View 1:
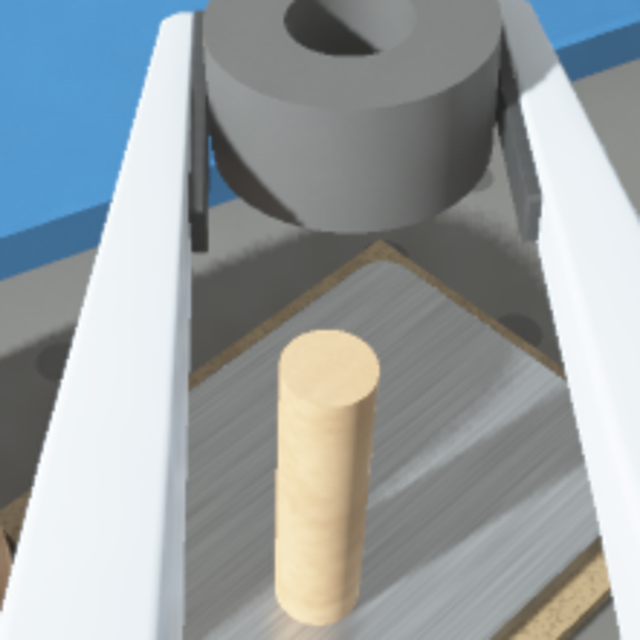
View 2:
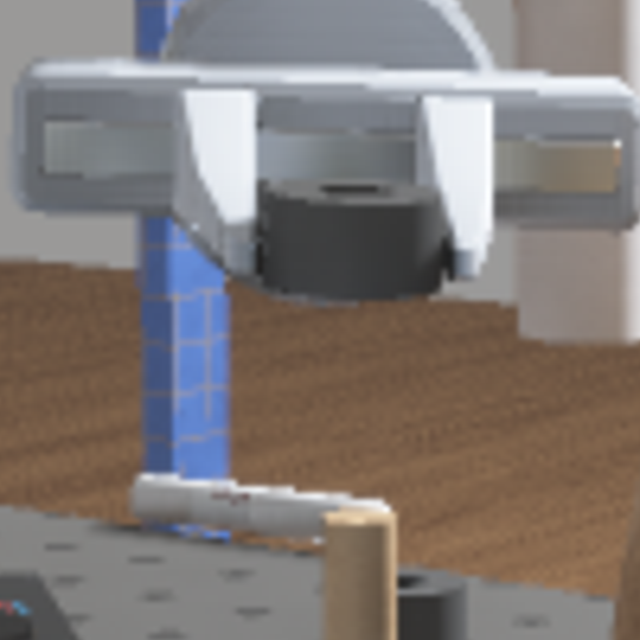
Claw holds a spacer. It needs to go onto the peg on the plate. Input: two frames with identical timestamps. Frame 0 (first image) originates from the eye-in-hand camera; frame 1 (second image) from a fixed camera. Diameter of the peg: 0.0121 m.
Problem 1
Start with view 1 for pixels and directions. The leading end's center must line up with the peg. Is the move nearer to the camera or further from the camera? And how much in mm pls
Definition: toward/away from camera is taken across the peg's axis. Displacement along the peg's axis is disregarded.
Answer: Further, 1 mm

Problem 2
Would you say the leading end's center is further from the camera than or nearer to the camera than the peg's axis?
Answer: Nearer

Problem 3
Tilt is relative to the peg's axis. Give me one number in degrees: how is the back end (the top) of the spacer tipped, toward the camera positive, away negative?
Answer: -2.5°

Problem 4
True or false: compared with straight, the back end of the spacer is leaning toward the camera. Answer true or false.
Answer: false
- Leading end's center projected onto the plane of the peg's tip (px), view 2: (353, 515)
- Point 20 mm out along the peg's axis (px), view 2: (357, 395)
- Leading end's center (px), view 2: (351, 285)

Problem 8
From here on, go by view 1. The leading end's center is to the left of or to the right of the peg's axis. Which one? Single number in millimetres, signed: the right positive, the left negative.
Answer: 1
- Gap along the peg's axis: 38 mm
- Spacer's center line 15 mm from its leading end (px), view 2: (354, 194)
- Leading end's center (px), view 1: (350, 140)

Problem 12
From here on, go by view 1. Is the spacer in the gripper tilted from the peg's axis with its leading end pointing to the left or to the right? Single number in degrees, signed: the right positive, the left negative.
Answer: 2.8
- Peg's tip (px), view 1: (329, 367)
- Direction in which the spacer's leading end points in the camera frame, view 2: [-0.05, 0.98, 0.20]
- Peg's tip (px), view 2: (359, 516)
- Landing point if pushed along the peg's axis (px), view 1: (336, 372)
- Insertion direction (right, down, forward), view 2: [0.00, 0.99, 0.16]
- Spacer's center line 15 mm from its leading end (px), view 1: (350, 22)
